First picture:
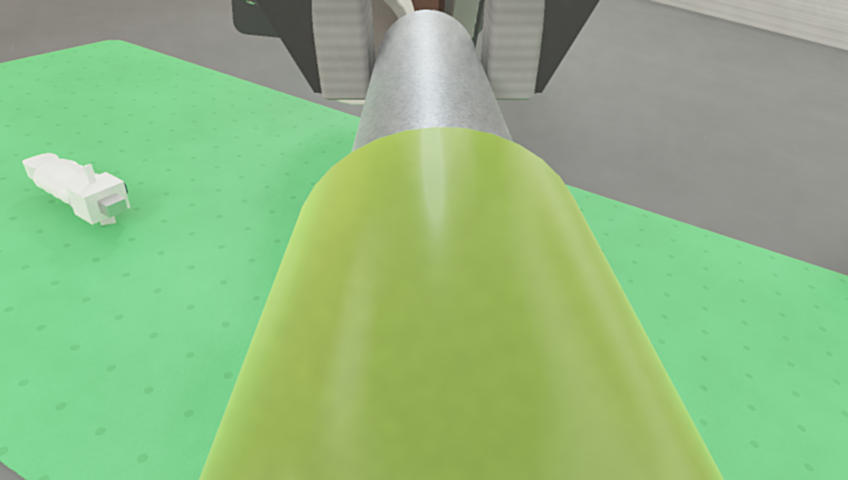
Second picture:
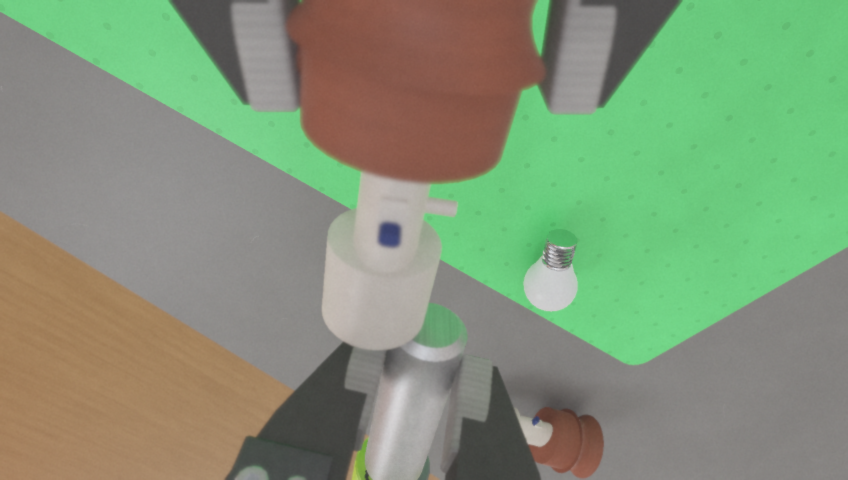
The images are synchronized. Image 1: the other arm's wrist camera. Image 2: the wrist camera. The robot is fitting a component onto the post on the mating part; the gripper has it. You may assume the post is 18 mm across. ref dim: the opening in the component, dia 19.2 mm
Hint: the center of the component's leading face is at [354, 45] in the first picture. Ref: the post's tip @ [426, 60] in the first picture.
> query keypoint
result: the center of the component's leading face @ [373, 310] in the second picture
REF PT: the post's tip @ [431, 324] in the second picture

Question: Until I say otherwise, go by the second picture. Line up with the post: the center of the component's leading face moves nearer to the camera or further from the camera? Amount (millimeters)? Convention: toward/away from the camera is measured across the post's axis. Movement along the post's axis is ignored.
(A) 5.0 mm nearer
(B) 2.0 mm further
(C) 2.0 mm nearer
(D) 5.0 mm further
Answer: B
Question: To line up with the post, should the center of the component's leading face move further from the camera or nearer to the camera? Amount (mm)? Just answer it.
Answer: 2.0 mm further
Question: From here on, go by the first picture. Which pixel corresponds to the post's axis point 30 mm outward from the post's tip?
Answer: [424, 27]
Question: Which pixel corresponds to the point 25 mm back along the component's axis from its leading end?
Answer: [365, 19]
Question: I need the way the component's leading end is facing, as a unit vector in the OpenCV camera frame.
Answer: [0.02, 0.55, -0.83]
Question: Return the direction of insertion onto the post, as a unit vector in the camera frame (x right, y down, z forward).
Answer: [0.02, 0.55, -0.83]
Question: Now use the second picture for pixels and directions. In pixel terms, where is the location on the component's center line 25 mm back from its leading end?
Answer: [388, 221]
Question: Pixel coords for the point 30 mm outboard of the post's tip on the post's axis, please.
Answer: [460, 220]
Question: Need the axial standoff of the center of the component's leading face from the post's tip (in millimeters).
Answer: 2.5
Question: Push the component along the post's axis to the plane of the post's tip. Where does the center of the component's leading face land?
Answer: [372, 318]
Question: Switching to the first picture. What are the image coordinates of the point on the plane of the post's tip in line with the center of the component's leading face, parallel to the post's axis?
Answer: [352, 48]
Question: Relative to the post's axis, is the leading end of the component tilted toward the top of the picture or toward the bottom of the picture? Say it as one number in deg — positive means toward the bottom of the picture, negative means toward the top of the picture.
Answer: 0
